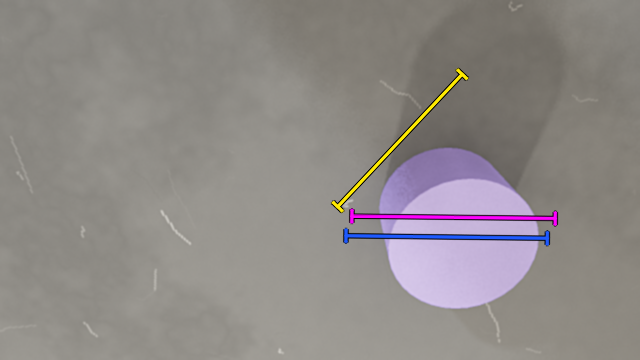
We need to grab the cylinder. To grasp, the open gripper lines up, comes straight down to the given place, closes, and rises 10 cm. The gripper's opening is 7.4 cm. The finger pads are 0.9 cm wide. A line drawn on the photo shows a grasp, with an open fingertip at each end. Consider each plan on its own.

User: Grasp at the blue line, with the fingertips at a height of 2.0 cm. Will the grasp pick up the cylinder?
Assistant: Yes

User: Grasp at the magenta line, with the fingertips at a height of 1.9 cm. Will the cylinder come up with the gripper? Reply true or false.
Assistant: true
